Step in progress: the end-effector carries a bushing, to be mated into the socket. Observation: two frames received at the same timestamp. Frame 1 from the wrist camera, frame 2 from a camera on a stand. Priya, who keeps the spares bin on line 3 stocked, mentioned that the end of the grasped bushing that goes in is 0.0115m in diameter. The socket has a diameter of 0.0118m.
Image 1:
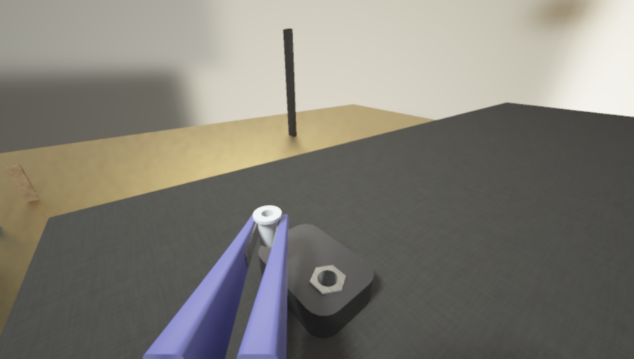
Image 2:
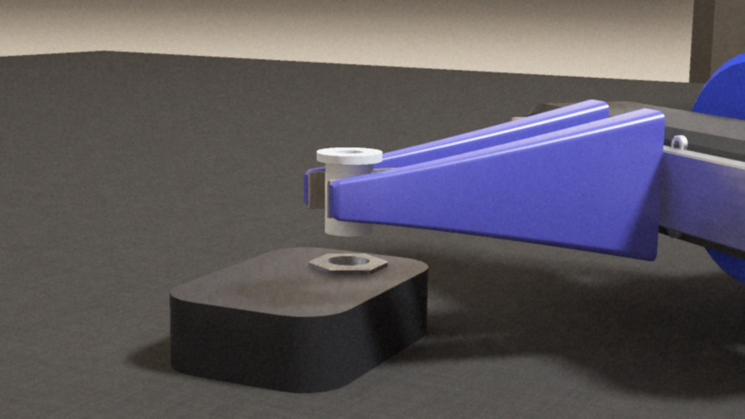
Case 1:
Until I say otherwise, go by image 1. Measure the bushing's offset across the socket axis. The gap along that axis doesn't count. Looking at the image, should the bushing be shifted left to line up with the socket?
No
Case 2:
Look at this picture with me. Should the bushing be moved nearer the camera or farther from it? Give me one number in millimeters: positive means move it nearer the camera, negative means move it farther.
+17 mm
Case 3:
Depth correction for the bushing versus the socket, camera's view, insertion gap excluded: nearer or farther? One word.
nearer
